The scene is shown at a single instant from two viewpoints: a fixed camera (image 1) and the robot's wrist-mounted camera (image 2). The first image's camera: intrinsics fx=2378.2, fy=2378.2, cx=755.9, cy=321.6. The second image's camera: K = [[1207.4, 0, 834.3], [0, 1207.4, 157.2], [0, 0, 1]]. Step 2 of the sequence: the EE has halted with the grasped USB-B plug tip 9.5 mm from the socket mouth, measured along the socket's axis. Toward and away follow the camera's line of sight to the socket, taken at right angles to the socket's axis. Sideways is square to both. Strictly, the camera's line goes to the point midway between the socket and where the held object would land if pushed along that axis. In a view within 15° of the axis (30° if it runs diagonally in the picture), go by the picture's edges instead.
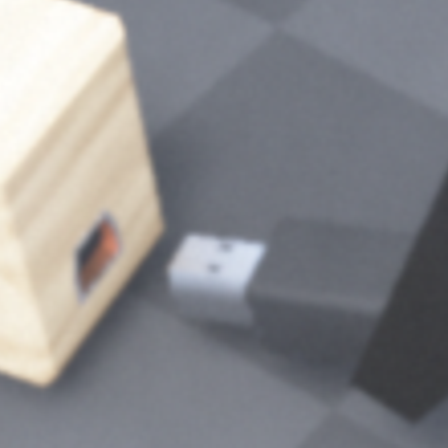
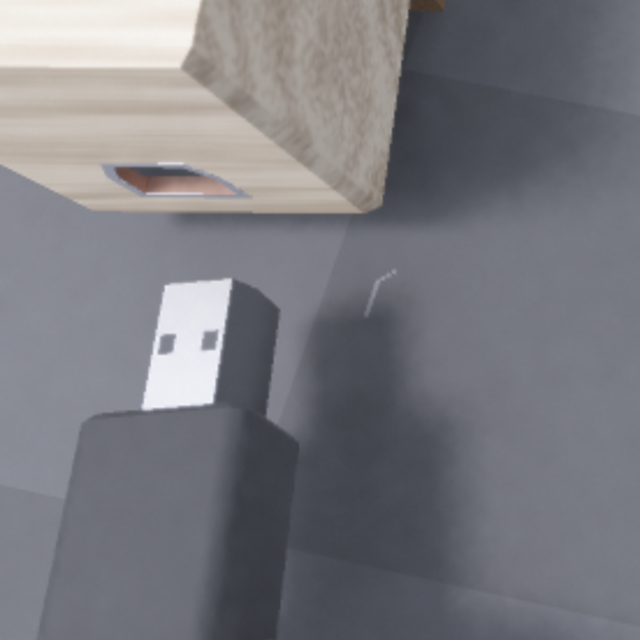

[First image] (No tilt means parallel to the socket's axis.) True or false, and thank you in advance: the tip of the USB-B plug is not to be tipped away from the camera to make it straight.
True

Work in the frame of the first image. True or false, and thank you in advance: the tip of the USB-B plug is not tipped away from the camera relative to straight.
False

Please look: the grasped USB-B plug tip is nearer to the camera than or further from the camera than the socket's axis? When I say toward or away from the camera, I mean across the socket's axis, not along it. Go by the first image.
further

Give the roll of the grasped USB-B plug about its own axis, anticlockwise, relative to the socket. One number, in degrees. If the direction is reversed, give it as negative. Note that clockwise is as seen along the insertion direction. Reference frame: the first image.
0

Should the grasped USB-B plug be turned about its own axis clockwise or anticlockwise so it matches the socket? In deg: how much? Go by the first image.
0°
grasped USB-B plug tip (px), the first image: (185, 271)
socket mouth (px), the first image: (95, 254)
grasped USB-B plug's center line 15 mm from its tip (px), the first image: (296, 287)
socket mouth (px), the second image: (170, 180)
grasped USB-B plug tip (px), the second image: (218, 295)
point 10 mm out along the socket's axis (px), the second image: (148, 291)
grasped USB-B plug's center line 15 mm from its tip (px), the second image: (191, 464)
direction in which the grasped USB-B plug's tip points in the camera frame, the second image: [-0.09, -0.87, 0.48]
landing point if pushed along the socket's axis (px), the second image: (236, 193)
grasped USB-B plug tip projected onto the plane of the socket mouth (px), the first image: (117, 248)
